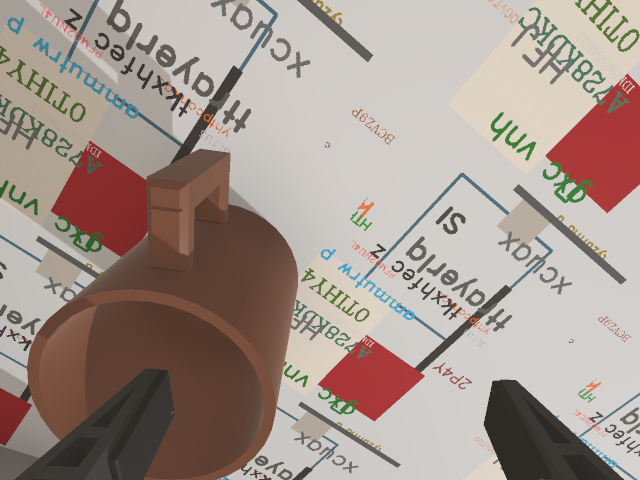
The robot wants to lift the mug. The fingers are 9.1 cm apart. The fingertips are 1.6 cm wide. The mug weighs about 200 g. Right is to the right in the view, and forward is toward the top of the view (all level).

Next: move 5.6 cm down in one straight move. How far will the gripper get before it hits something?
All the way
